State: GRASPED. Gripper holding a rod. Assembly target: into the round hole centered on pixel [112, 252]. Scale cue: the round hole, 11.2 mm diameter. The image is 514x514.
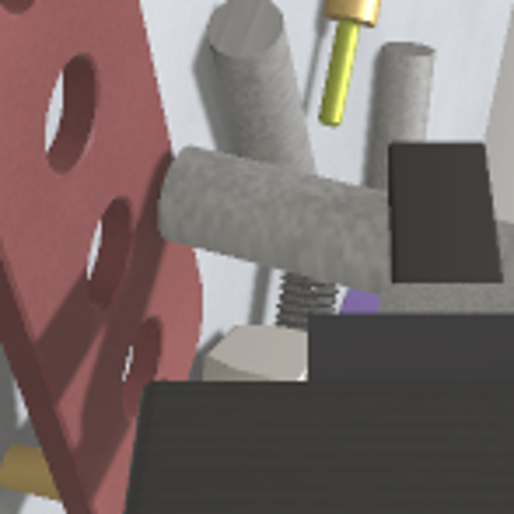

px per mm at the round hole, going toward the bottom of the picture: 10.0
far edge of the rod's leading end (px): (197, 197)
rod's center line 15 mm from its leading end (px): (309, 225)
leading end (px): (180, 193)

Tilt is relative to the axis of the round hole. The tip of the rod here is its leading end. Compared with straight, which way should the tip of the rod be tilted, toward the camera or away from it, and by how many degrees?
Toward the camera, 3.2°

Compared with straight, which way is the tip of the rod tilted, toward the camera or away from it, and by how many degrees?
Away from the camera, 3.2°
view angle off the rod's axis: 67.9°
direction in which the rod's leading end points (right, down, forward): [-0.93, -0.20, 0.31]
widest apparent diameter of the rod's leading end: 98 px
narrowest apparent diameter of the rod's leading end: 37 px
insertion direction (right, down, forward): [-0.96, -0.16, 0.25]
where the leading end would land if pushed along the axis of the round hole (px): (164, 190)
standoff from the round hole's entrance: 1.8 mm
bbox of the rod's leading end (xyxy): [158, 145, 201, 240]

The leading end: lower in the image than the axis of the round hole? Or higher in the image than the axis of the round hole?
higher

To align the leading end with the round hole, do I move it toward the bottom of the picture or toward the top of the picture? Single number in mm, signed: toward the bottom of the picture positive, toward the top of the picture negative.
7.4

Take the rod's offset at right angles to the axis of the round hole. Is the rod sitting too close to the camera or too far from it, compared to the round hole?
Too far

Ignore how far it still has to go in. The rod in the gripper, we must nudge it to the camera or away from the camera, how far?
To the camera, 11.7 mm.
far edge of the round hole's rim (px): (131, 255)
